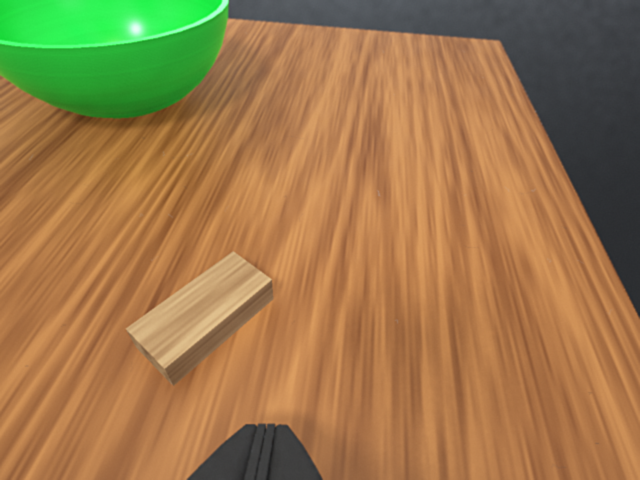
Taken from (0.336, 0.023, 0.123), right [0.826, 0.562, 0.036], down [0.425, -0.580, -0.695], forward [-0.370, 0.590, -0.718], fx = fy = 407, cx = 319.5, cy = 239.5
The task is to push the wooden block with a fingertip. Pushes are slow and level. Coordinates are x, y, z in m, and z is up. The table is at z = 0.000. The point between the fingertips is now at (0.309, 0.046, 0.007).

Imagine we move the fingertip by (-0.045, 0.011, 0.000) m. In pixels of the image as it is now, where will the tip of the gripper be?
(179, 335)

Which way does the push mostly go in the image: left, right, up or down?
up

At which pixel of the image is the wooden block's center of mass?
(205, 312)

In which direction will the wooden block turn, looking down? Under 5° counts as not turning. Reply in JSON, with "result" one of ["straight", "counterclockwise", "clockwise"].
{"result": "clockwise"}
